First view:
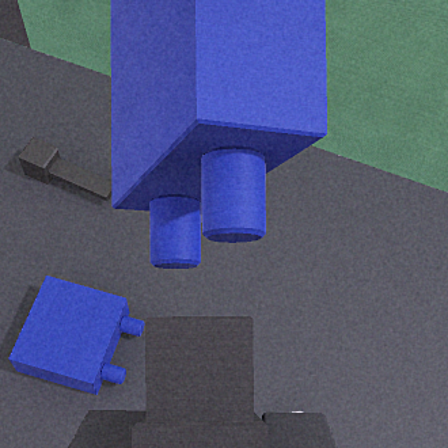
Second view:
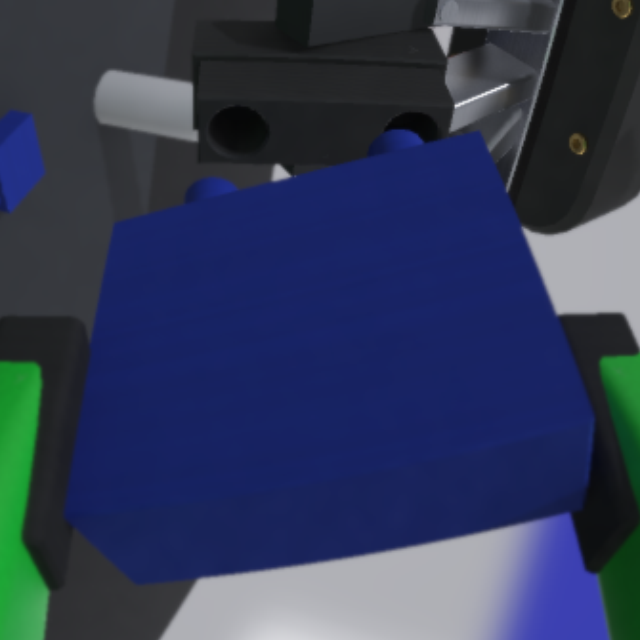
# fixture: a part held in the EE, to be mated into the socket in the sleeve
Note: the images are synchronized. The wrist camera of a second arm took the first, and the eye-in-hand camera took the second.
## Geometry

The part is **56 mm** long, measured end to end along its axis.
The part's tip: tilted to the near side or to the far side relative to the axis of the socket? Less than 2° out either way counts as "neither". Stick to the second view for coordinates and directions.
neither
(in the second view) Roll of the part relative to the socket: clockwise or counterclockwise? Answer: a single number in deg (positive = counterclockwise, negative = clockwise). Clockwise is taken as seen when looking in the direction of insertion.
19
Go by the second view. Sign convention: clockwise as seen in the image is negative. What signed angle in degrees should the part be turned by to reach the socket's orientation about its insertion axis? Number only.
-19
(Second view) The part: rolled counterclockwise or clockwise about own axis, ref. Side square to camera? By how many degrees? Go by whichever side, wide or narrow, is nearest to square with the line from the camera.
Counterclockwise, 10°
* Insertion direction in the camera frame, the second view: [0.00, -0.66, 0.75]
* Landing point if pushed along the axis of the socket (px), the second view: x=298, y=133
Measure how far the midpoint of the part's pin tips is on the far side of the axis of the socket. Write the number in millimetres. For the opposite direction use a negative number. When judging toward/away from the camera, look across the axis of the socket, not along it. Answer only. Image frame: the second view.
-0.8
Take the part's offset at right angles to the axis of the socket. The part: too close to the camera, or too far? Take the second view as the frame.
Too close
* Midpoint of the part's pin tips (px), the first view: x=201, y=253
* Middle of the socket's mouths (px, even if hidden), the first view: x=201, y=326
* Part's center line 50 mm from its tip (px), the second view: x=330, y=468
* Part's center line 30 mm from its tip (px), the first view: x=199, y=60
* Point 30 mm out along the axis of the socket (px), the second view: x=345, y=260
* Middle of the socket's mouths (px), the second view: x=325, y=134
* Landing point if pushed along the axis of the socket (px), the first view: x=202, y=327
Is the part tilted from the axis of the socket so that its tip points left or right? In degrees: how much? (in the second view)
0°
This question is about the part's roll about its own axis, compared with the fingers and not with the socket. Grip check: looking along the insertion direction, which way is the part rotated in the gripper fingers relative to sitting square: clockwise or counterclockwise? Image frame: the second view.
Counterclockwise
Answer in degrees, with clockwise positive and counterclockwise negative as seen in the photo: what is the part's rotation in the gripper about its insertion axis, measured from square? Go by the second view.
-18°
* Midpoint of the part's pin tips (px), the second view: x=303, y=174
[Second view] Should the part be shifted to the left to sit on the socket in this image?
No
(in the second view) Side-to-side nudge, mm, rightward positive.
4.2 mm
